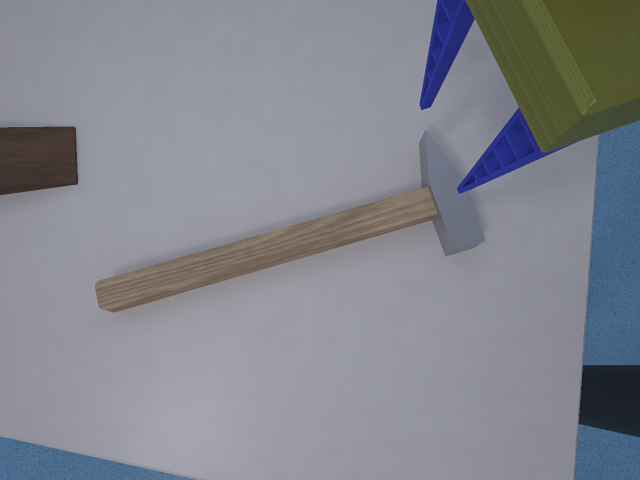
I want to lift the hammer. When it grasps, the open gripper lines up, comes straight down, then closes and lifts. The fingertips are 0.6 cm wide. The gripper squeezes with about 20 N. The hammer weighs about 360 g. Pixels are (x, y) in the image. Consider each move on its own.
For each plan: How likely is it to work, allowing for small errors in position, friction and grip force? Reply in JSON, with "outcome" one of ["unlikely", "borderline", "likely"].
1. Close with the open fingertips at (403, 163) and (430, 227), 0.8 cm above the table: {"outcome": "borderline"}
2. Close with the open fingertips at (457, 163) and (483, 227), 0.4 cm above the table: {"outcome": "unlikely"}
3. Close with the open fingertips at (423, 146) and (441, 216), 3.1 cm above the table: {"outcome": "unlikely"}
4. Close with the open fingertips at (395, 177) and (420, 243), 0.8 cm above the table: {"outcome": "likely"}
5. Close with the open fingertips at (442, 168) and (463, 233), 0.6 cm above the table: {"outcome": "unlikely"}
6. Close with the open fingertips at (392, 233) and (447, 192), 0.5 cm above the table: {"outcome": "unlikely"}
